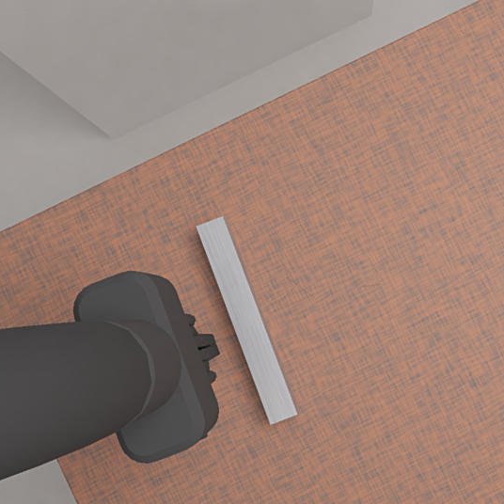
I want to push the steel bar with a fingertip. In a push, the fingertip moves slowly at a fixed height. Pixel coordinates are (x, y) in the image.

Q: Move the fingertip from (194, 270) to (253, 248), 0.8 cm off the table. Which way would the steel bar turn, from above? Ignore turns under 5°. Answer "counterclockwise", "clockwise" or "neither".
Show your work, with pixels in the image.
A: In the image, it goes mostly right.
The center of mass is at (248, 319).
The push's line passes above the center of mass.
Pushing right, above the center of mass, turns it clockwise.
Answer: clockwise
